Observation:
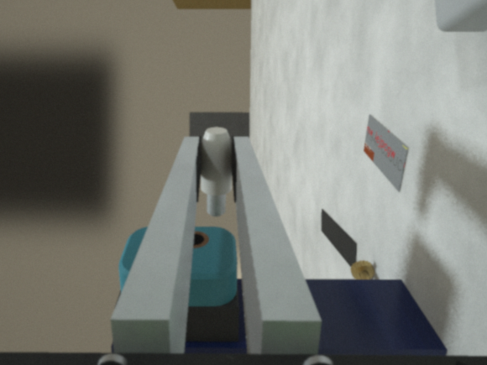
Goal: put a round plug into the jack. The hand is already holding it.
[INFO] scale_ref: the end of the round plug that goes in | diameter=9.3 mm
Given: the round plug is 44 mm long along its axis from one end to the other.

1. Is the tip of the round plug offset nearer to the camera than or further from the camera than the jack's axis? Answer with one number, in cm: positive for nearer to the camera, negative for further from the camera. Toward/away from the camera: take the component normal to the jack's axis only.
-0.8

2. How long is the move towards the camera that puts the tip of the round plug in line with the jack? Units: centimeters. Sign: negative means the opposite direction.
0.8

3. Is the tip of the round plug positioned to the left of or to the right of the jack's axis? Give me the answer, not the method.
right

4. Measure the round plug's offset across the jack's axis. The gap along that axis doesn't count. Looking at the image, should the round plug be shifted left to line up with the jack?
Yes

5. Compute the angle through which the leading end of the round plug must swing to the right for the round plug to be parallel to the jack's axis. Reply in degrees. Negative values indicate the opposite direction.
0
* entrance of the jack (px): (194, 239)
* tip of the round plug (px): (216, 213)
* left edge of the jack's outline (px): (184, 239)
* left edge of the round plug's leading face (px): (209, 213)
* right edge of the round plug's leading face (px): (222, 213)
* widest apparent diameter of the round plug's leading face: 13 px
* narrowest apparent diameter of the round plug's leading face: 7 px
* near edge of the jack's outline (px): (194, 245)
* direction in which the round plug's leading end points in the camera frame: [0.00, 0.95, 0.32]
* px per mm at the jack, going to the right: 2.1
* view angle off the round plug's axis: 59 deg
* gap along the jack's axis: 0.9 cm
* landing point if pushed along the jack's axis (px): (216, 229)
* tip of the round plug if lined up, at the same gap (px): (194, 222)
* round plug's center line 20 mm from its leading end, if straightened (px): (216, 177)
